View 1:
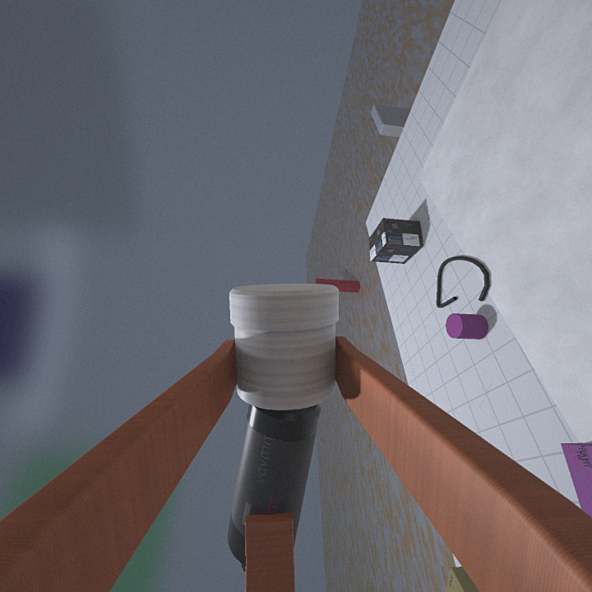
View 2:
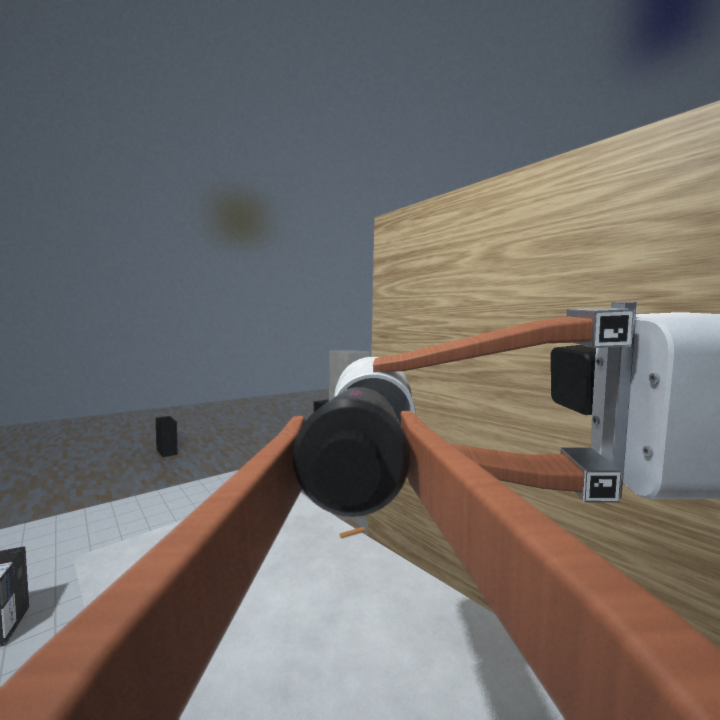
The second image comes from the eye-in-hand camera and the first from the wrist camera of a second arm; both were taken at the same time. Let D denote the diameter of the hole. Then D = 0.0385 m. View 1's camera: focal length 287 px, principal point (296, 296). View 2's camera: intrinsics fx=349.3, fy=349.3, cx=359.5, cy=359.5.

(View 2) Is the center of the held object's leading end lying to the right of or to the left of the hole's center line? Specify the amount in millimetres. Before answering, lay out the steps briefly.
Leading end at (360, 420), hole at (373, 414)
Gap along the axis ≈ 8.0 mm
Pushed straight in, it lands at (361, 415)
Its miss has a component of 12.1 px to the left
Scale that way ≈ 1.97 px/mm
Offset = 12.1 / 1.97 = 6.1 mm
Answer: left, 6.1 mm
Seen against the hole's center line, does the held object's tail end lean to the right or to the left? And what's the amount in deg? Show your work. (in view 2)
Leading end at (360, 420)
50 mm back along its center line: (355, 442)
If it were straight, that would be at (356, 469)
The difference has a component of 2.5 px to the left
At about 2.91 px/mm, that's 2.5 / 2.91 = 0.9 mm
Its tail end leans asin(0.9 / 50) = 1° that way, so its leading end points to the right
Answer: left, 1°
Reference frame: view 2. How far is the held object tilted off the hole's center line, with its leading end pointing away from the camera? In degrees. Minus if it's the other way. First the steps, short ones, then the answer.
Leading end at (360, 420)
50 mm back along its center line: (355, 442)
If it were straight, that would be at (356, 469)
The difference has a component of 26.3 px nearer to the camera
At about 2.73 px/mm, that's 26.3 / 2.73 = 9.6 mm
Its tail end leans asin(9.6 / 50) = 11° that way, so its leading end points further from the camera
Answer: 11
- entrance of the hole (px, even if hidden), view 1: (286, 386)
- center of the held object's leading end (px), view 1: (286, 397)
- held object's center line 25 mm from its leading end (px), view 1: (277, 447)
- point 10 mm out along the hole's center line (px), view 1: (287, 408)
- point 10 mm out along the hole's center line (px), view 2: (373, 421)
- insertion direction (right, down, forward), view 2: [0.03, -0.17, 0.99]
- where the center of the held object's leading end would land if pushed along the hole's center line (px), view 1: (286, 380)
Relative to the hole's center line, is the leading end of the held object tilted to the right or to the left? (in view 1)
right
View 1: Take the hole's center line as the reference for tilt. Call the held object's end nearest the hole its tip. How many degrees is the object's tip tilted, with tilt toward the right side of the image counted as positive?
11°
